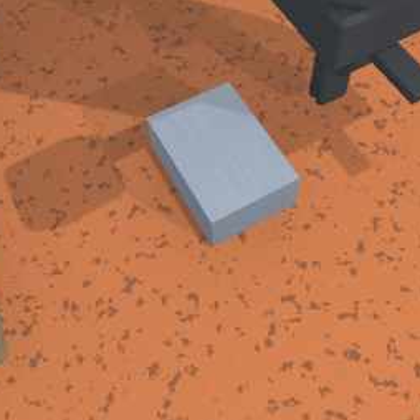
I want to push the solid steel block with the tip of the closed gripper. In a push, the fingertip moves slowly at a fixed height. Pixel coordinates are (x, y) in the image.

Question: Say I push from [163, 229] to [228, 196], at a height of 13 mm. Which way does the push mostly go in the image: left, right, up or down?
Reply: right

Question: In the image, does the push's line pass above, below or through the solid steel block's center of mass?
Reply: Below it

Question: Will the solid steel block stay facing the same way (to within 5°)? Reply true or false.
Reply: false
